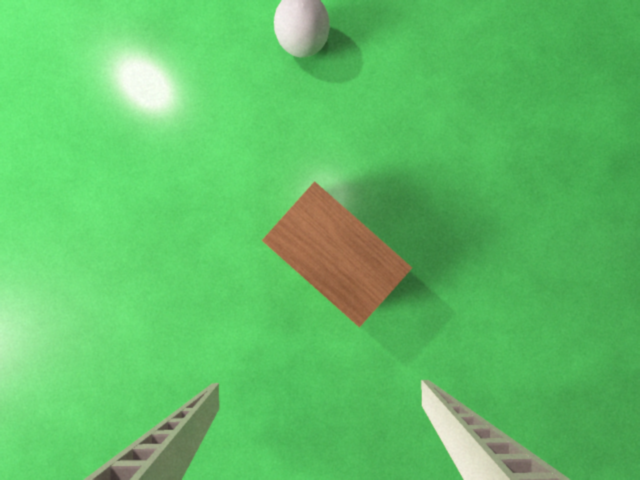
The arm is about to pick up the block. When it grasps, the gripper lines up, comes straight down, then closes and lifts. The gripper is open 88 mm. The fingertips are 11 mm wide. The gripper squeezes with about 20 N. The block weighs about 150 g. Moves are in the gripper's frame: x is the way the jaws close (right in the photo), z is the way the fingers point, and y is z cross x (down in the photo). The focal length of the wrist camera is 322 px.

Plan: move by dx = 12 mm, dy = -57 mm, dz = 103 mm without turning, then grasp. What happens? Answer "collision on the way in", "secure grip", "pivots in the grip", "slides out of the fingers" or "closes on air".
collision on the way in

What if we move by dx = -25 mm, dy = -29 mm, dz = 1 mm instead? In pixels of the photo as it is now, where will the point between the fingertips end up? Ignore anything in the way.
(261, 327)

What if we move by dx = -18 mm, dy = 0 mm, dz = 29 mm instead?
(285, 369)

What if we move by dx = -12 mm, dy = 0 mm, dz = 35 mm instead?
(297, 364)

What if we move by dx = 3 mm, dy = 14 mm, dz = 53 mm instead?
(325, 377)

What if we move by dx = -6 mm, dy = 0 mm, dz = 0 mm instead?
(305, 394)

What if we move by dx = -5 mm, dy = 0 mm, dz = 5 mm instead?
(310, 389)

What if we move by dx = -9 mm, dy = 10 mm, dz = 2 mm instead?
(299, 416)

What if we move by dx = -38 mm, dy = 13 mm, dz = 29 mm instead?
(247, 394)
